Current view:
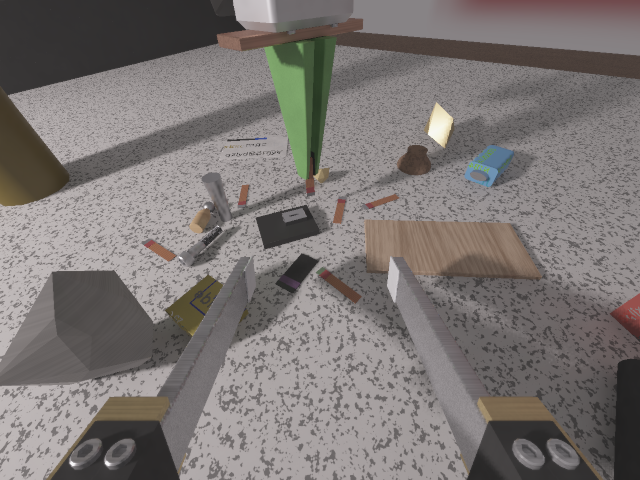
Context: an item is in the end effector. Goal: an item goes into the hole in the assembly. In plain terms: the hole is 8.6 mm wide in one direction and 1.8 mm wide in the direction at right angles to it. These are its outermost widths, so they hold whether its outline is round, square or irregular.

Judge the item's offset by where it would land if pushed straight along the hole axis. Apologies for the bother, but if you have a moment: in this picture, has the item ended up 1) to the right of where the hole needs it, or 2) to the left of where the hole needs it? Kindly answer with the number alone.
1
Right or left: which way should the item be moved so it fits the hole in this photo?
left
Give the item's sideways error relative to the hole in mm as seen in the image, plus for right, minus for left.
+17.6 mm
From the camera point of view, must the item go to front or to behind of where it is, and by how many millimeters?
To front, 18.4 mm
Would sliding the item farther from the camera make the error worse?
Yes
